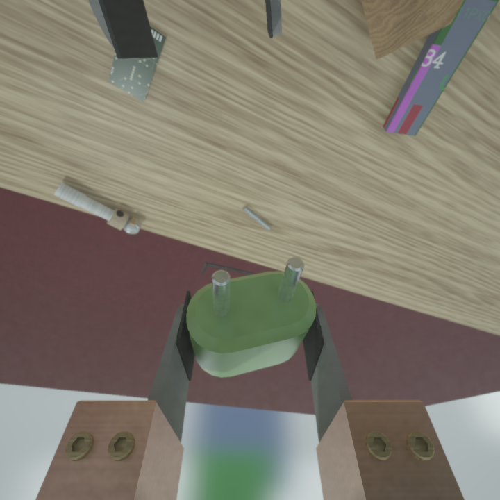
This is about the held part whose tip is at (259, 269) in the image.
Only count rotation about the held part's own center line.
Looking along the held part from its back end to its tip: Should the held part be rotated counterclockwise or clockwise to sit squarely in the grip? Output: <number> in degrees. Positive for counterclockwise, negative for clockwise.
+15
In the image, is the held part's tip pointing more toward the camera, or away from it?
toward
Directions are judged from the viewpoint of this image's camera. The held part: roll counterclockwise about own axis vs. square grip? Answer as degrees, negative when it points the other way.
+15
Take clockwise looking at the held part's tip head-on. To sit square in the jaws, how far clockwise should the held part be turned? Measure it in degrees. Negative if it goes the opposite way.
+15
